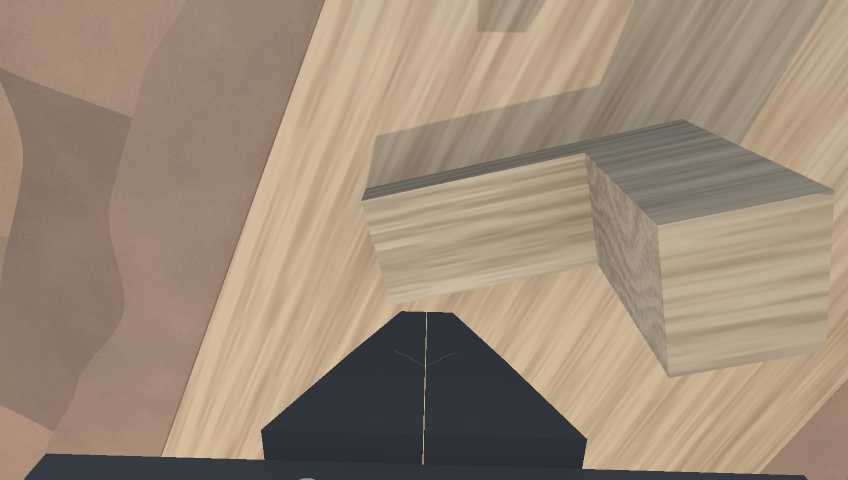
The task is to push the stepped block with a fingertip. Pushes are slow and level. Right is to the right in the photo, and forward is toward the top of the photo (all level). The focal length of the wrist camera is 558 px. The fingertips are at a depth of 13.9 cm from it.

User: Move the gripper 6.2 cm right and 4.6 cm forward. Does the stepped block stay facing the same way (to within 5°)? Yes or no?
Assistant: No

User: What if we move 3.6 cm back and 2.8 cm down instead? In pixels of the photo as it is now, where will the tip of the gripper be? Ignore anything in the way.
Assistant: [427, 386]

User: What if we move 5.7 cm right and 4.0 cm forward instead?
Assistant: [686, 186]

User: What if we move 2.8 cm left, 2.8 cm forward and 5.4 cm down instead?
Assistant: [341, 172]

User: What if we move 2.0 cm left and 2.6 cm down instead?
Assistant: [360, 289]

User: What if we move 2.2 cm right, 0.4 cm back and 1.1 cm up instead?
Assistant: [518, 379]

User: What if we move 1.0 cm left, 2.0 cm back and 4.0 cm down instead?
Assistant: [396, 324]
